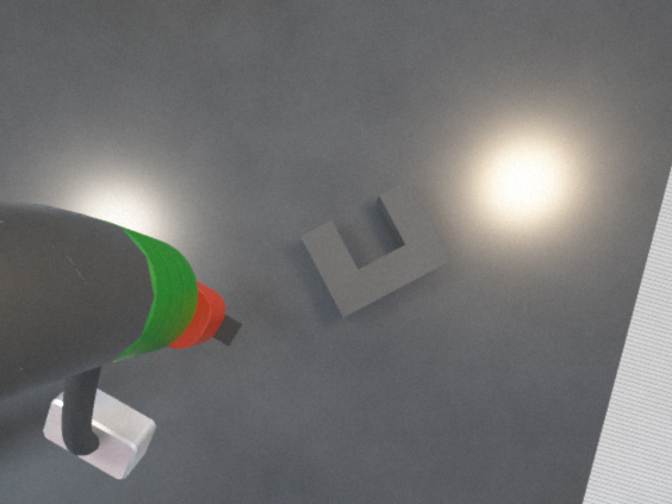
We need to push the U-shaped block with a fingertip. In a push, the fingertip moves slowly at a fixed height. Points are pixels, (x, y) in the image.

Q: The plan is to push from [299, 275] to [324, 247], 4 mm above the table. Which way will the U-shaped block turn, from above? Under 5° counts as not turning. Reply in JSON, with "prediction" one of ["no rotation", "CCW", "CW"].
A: {"prediction": "CW"}
